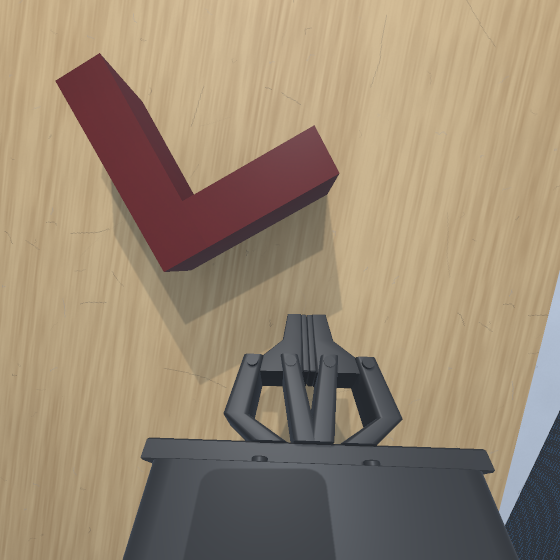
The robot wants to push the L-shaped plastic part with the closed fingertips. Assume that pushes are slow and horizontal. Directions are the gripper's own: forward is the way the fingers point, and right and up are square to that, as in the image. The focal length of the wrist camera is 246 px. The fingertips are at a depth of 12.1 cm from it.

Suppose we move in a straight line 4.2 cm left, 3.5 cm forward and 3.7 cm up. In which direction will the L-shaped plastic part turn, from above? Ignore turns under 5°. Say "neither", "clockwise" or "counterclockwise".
neither
